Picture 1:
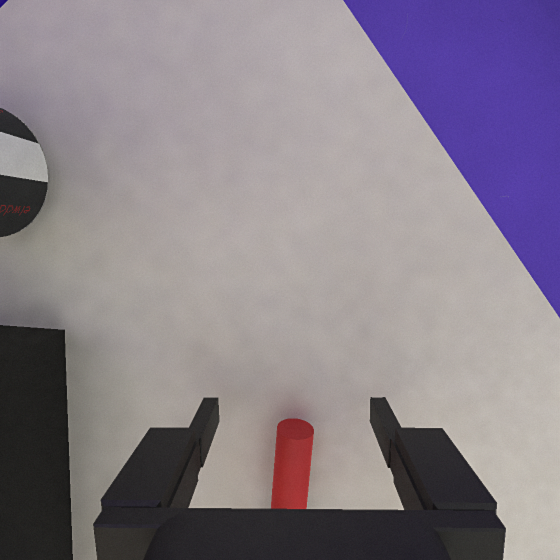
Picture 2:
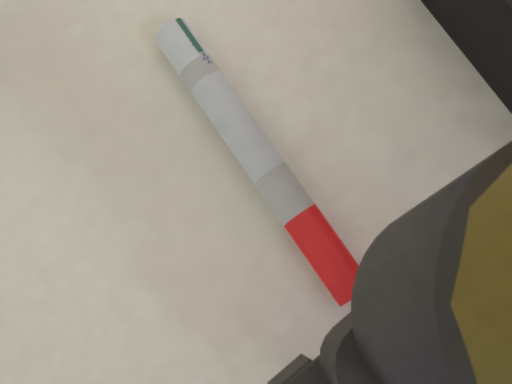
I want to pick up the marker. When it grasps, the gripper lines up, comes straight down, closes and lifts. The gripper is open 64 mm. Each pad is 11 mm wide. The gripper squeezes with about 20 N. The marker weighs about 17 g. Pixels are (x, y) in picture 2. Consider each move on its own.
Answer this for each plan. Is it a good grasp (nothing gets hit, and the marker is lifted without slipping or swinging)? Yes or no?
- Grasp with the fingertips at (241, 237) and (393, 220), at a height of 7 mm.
Yes
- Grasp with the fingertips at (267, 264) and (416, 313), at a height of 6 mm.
No
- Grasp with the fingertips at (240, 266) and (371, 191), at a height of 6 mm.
Yes
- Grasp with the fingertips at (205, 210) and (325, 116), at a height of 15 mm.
No
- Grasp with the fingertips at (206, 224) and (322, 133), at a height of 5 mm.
Yes
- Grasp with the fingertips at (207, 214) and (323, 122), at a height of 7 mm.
Yes
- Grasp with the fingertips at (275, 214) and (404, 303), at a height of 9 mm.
No
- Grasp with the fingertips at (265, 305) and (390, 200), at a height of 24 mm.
No
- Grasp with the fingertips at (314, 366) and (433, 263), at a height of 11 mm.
No
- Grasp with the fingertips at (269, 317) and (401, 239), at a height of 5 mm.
Yes
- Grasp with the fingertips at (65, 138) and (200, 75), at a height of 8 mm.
No
